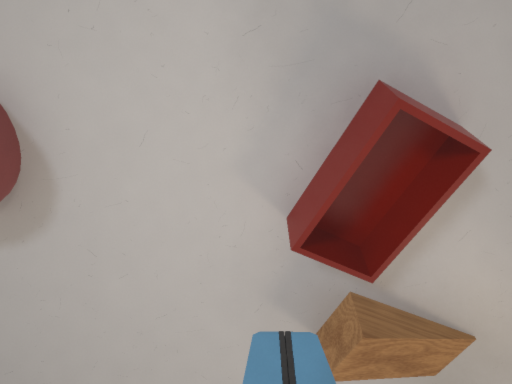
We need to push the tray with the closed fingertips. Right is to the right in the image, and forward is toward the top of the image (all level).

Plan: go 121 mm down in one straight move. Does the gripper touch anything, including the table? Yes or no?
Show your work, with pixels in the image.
Path of the gripper's tip: [284, 337] to [268, 153]
Height above the table: 139 mm to 18 mm
Nothing is in the way.
Answer: No
